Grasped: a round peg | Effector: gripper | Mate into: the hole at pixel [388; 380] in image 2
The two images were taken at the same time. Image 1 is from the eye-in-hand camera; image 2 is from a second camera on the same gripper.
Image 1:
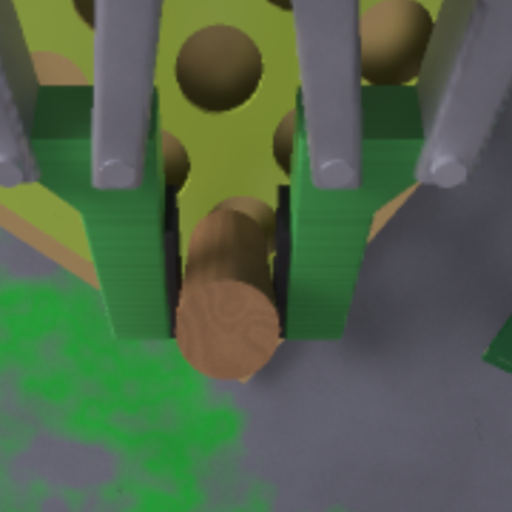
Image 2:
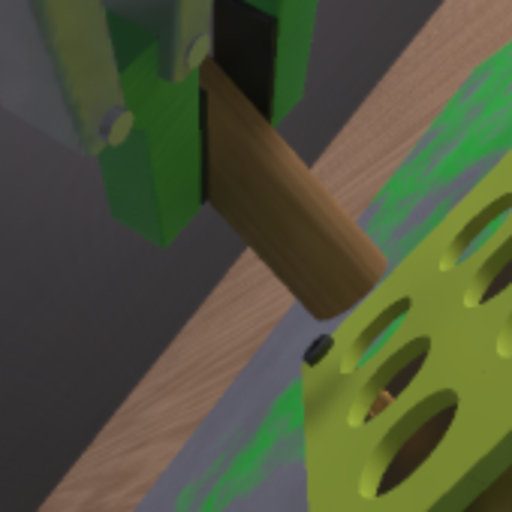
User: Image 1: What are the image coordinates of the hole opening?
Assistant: (314, 144)
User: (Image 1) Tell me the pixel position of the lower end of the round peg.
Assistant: (227, 248)
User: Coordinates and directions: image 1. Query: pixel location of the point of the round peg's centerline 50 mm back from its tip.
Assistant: (227, 321)
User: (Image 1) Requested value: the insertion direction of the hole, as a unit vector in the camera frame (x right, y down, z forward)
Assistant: [-0.02, -0.51, 0.86]
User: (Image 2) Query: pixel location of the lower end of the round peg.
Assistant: (350, 288)
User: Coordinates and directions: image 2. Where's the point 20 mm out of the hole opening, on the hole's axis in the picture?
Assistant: (285, 287)
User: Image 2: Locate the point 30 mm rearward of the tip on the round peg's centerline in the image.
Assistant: (231, 154)
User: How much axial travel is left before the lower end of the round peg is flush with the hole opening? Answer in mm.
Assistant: 8.1 mm
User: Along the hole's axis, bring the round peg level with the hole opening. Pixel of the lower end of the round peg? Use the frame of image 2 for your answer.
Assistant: (386, 320)
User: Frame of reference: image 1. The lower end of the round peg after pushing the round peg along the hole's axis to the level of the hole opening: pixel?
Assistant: (226, 233)
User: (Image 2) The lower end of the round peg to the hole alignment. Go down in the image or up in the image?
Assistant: Down
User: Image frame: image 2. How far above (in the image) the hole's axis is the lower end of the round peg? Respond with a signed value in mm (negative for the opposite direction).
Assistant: +6.6
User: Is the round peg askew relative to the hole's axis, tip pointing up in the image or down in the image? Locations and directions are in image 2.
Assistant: Down
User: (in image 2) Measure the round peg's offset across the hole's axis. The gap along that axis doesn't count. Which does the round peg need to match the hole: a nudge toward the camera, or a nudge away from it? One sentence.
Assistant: It needs a nudge toward the camera.
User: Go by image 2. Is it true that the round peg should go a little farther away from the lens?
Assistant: No
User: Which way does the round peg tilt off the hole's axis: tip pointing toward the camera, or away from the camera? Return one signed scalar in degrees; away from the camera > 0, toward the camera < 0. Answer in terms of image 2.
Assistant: +8
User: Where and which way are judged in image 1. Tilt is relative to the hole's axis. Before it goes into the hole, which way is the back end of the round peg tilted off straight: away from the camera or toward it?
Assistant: The back end is tilted 9° toward the camera.
